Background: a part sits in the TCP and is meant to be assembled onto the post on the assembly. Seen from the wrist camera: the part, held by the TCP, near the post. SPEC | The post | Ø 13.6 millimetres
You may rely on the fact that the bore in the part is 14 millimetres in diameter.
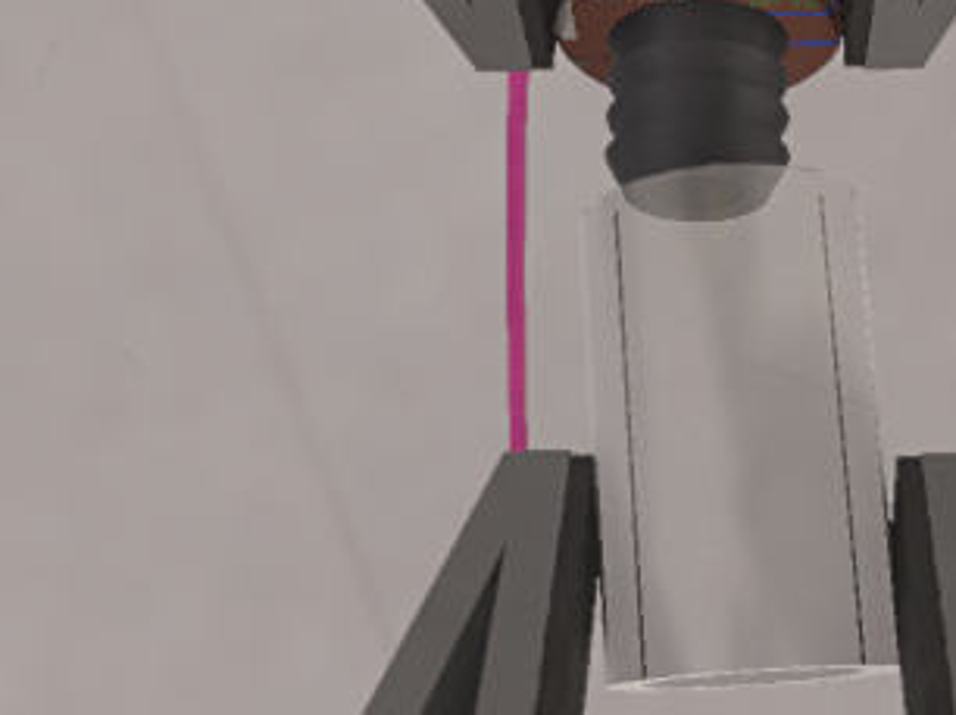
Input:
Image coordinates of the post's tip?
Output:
(696, 194)
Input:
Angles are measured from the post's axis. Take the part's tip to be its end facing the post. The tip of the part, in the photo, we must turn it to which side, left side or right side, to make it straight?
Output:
right
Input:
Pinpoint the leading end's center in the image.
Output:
(718, 212)
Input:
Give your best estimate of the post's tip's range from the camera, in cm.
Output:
11.9 cm
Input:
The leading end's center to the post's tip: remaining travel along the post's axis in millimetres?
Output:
5 mm
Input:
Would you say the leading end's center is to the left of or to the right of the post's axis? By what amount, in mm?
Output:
2 mm right
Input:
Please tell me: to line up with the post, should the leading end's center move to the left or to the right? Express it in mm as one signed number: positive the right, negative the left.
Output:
-2
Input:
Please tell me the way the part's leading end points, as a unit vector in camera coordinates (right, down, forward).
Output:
[-0.06, -0.97, 0.23]
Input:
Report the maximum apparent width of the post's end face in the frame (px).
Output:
145
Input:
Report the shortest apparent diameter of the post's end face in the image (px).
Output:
57
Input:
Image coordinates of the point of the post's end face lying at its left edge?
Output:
(623, 194)
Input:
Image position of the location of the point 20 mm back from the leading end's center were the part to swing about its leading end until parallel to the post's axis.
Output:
(715, 506)
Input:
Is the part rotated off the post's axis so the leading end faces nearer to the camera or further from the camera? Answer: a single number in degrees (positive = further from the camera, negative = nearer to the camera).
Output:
-3
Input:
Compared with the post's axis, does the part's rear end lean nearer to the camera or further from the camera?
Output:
further
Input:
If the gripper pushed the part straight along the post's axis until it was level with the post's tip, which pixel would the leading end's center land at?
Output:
(719, 146)
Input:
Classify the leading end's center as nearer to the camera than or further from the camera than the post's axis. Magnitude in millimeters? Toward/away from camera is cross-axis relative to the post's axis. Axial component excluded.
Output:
8 mm nearer
